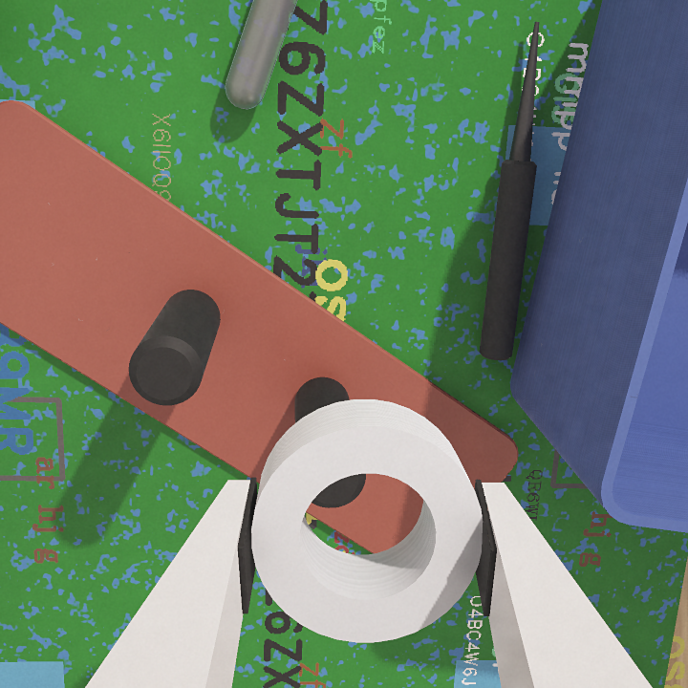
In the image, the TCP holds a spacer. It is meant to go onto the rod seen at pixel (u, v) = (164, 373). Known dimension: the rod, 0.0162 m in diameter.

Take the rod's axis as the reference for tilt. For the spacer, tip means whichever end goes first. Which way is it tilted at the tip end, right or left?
right

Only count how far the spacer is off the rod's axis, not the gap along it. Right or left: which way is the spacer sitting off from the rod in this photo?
right

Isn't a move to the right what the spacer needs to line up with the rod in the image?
No

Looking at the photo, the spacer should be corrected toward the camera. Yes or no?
Yes

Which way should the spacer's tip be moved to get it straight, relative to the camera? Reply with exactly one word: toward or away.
toward

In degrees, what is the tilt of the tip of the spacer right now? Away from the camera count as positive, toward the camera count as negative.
+3°

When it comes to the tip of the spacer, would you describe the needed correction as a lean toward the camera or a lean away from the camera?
Toward
